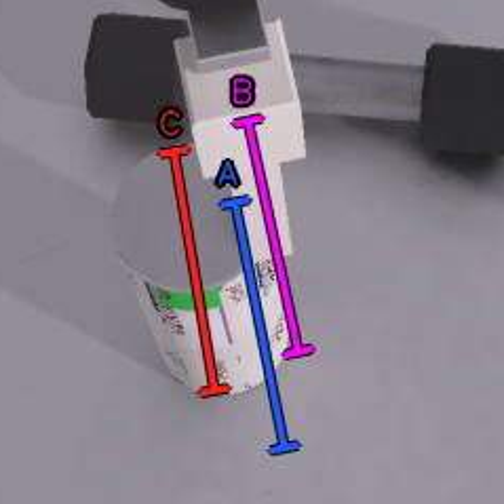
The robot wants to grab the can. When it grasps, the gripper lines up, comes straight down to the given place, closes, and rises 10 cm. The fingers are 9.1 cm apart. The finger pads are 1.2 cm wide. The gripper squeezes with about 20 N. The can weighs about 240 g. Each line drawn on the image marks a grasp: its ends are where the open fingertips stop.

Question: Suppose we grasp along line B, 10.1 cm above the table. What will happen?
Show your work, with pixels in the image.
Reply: Open fingertips: (248, 121) and (298, 351)
Way in: clear.
The fingers overlap it by 3.3 cm from their tips.
They meet a corner or a slope.
That's too steep for friction to hold.
Answer: It slips out as the fingers close.
